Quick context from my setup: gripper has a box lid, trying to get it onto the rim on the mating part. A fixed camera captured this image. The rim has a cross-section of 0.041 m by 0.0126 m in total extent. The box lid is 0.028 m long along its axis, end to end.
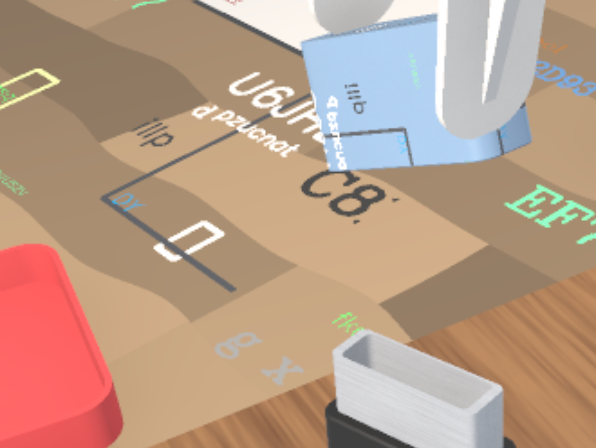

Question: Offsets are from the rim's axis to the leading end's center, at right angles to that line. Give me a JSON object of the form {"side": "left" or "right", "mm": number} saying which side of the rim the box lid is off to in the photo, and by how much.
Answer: {"side": "right", "mm": 4.5}
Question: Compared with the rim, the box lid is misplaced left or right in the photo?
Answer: Right
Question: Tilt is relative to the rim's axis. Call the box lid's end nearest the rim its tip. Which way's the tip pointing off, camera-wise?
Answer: Toward the camera.
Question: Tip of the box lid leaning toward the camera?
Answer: Yes
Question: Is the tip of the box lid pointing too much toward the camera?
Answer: Yes
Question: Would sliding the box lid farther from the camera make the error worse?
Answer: Yes
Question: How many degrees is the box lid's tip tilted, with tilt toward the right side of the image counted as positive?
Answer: 9.3°
